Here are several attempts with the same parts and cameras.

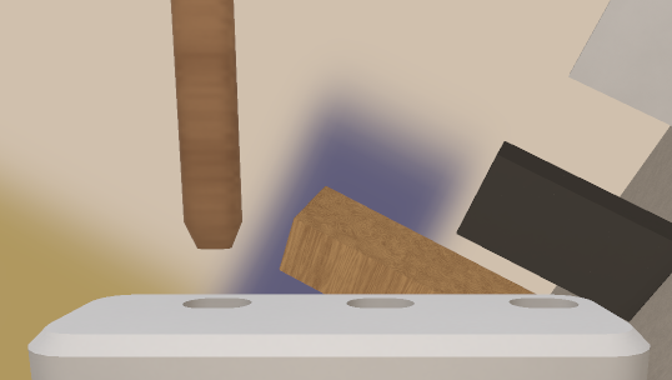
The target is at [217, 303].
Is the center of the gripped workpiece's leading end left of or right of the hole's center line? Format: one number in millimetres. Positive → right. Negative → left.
0
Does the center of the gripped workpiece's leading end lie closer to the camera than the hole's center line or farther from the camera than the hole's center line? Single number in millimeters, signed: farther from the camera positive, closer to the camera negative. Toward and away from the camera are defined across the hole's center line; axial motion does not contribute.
0
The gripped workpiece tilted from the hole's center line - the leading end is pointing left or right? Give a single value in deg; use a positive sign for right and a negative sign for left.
0
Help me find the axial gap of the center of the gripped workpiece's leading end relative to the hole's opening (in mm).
9 mm

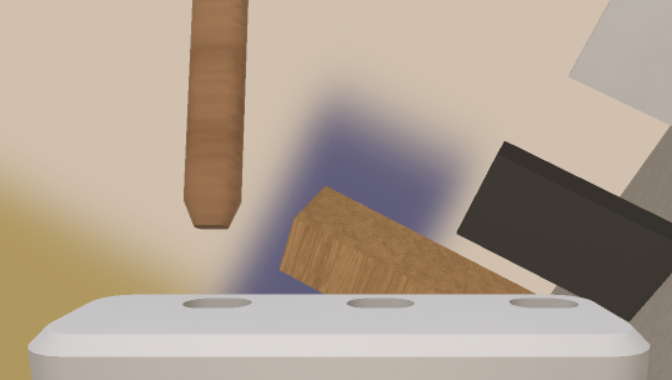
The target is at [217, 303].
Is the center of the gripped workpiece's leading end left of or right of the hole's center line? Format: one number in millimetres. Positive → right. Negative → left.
0
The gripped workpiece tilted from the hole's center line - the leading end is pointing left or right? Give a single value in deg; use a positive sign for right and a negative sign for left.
-5
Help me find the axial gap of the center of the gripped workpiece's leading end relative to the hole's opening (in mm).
12 mm

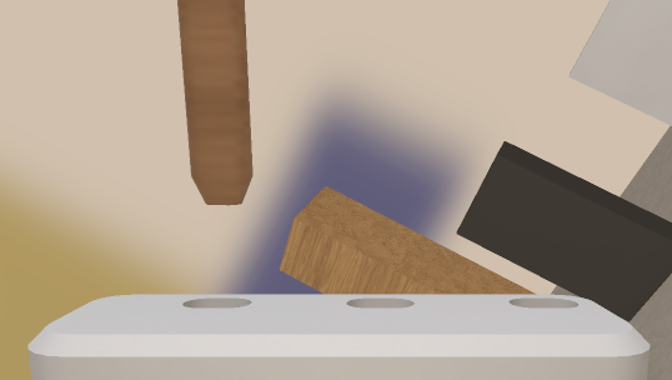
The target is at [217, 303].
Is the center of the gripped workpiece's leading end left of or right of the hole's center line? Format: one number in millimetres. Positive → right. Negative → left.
+2
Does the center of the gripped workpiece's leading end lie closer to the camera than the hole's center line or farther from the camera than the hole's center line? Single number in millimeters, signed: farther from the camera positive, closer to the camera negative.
-4
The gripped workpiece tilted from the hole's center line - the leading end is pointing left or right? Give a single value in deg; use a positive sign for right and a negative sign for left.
+1
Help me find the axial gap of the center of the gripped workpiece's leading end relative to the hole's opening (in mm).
16 mm

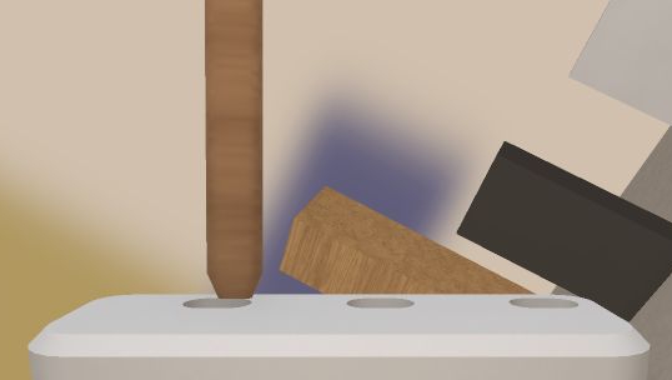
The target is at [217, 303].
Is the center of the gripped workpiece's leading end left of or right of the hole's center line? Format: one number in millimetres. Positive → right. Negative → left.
+3
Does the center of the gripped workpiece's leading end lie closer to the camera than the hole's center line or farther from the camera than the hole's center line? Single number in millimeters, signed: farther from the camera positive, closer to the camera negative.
+1
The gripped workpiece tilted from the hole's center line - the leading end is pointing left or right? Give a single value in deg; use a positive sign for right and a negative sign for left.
-2
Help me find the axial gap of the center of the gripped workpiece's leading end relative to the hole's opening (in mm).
0 mm

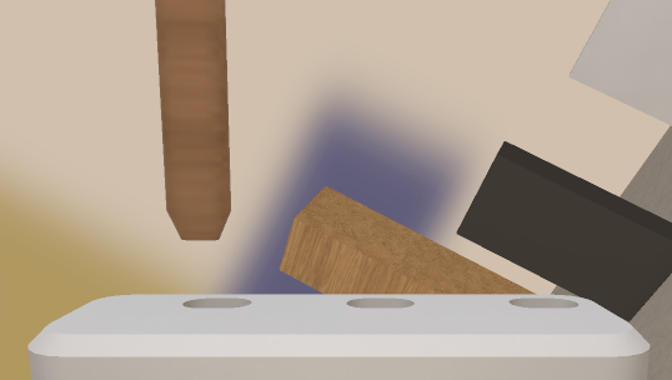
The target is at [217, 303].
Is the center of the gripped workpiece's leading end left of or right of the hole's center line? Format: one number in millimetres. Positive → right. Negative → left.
-2
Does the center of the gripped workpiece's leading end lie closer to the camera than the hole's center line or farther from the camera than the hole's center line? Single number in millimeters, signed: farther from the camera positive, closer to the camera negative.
-8
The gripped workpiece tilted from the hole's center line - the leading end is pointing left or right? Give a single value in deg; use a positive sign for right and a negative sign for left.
-1
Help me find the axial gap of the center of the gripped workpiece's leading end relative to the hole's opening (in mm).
11 mm

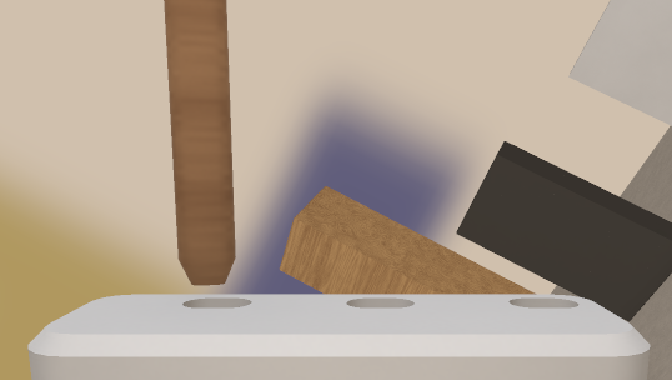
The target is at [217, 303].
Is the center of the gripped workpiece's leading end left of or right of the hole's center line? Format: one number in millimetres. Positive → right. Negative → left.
-1
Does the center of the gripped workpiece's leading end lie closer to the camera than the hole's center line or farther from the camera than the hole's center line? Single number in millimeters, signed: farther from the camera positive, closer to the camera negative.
+2
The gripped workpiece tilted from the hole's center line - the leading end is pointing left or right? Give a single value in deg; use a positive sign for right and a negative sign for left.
0
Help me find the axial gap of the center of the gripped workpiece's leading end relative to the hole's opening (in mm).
3 mm

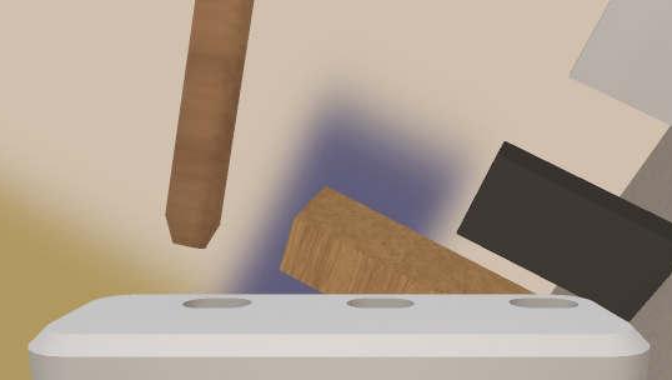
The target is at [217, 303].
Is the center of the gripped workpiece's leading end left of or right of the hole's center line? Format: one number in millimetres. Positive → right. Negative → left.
-4
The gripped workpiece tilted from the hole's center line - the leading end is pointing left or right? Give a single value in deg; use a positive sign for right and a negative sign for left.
-11
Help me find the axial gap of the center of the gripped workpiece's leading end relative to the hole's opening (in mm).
9 mm

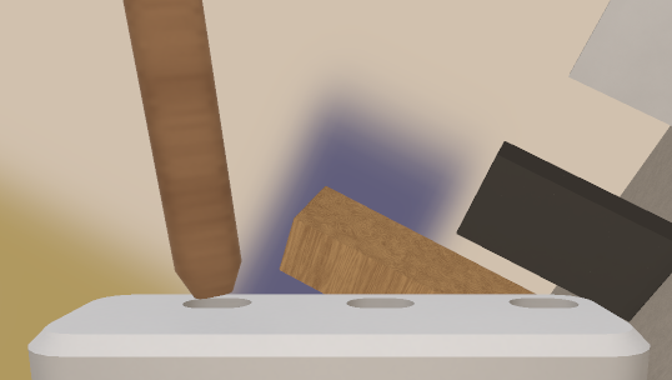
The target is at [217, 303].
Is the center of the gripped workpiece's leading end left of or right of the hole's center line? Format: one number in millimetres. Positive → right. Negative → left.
0
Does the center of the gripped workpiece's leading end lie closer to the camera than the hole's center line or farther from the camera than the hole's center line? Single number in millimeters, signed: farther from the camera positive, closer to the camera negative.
-13
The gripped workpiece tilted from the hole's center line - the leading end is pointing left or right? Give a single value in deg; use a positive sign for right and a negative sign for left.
+6
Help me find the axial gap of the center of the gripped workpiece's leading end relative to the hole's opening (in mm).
4 mm
